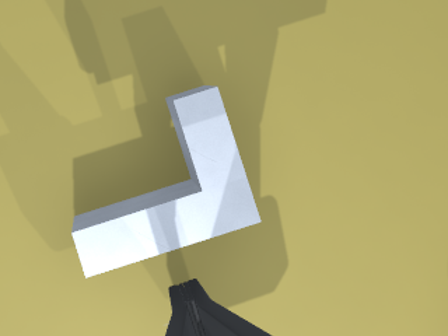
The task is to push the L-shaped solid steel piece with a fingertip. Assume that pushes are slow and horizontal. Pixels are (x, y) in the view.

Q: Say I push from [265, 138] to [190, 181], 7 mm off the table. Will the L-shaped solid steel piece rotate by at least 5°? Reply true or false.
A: false
